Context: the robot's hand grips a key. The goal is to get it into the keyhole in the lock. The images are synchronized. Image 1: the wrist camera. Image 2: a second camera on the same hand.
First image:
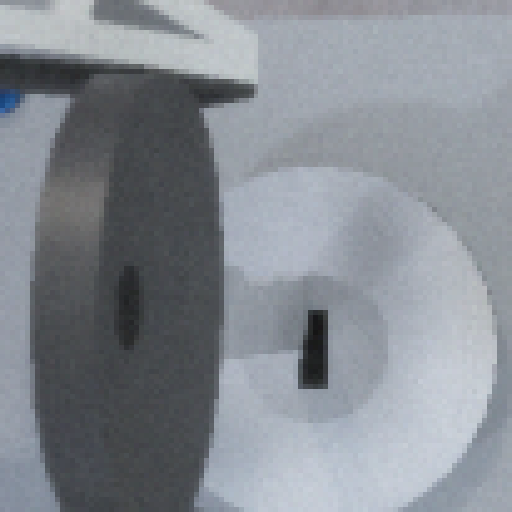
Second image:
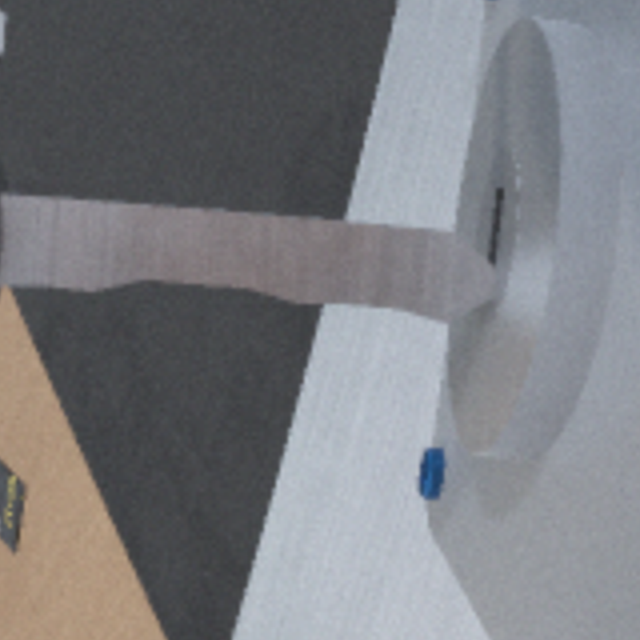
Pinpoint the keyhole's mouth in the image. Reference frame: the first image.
(313, 348)
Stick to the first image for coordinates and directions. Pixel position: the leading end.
(296, 310)
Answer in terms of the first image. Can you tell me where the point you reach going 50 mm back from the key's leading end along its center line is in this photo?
(105, 307)
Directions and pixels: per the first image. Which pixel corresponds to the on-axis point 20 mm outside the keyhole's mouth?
(260, 364)
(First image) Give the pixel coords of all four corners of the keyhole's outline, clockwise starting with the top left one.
(299, 308), (328, 309), (327, 388), (299, 387)
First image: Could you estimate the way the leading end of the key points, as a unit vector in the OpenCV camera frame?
[0.05, -0.04, 1.00]
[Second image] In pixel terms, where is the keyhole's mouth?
(495, 235)
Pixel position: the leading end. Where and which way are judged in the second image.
(491, 281)
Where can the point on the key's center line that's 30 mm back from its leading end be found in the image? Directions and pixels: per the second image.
(40, 243)
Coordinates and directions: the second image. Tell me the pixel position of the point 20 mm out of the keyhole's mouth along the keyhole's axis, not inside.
(200, 199)
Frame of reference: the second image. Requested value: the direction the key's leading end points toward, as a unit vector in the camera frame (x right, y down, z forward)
[0.99, 0.08, -0.06]
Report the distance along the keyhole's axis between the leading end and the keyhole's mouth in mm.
0.2 mm
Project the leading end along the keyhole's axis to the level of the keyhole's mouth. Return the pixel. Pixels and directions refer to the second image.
(494, 281)
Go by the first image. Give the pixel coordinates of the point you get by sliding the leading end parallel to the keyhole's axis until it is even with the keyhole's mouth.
(296, 310)
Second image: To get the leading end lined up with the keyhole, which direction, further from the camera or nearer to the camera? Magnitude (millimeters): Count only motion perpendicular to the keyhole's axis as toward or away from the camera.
further, 1.3 mm
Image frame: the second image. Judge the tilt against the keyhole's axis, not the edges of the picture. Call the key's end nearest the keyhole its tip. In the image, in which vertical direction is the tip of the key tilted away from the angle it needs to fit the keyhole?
Up
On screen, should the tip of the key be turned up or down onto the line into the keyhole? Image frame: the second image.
down
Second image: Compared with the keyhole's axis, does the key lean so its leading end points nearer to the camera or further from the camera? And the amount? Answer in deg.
nearer, 1 deg
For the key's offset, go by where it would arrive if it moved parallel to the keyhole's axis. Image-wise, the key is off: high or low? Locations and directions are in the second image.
Low
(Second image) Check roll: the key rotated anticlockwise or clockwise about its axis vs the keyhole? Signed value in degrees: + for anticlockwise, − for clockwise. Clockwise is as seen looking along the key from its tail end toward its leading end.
-1
